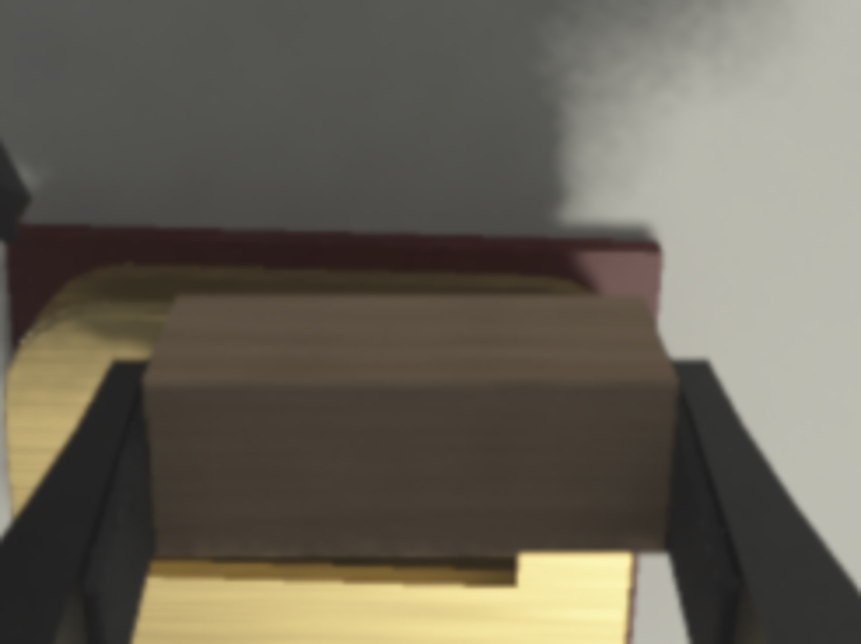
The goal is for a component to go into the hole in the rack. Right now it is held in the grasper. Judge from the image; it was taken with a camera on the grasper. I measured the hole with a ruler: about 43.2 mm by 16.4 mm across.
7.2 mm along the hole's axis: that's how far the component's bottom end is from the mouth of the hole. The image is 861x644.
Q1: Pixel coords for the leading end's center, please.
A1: [410, 372]
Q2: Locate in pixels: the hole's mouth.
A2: [306, 510]
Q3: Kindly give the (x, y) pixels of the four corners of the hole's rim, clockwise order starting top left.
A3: [88, 430], [525, 442], [517, 588], [96, 576]
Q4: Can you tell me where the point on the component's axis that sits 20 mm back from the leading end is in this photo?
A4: [410, 465]
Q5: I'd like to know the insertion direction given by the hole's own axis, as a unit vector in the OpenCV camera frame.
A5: [0.02, -0.35, 0.94]
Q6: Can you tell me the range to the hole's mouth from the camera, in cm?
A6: 16.5 cm
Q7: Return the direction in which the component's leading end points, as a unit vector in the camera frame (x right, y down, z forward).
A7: [0.00, -0.35, 0.94]
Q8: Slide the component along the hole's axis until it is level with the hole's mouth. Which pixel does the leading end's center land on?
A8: [411, 345]
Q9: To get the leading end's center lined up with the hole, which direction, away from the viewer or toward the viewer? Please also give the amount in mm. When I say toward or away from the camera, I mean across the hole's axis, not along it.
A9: away, 19 mm
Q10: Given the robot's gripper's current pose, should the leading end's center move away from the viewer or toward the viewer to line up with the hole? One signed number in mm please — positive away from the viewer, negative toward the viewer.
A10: +19
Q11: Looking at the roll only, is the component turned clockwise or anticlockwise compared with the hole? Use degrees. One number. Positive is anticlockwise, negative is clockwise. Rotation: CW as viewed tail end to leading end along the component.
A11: +1
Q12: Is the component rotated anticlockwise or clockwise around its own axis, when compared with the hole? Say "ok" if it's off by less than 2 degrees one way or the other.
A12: ok
